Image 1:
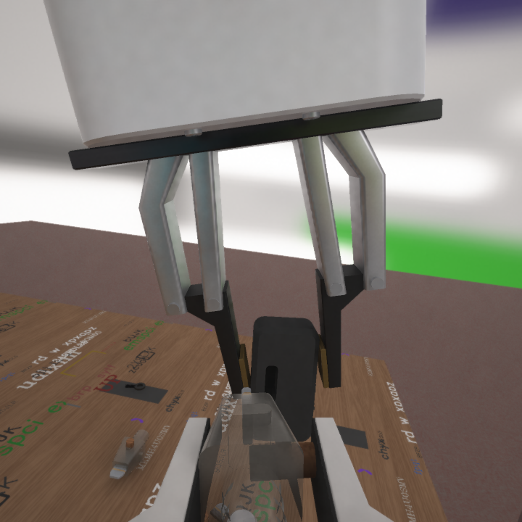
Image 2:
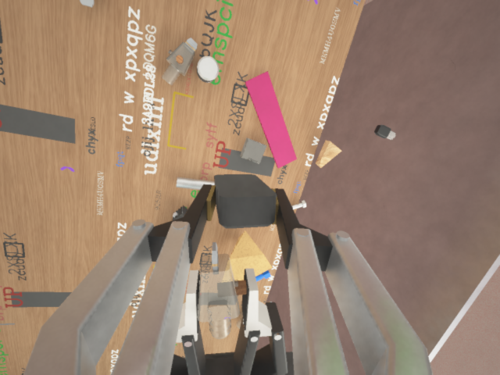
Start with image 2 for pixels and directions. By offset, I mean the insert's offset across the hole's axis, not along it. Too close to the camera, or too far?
Too close.

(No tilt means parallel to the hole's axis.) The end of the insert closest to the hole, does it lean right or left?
It leans left.

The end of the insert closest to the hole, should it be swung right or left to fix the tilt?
It should be swung right.

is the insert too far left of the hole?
yes
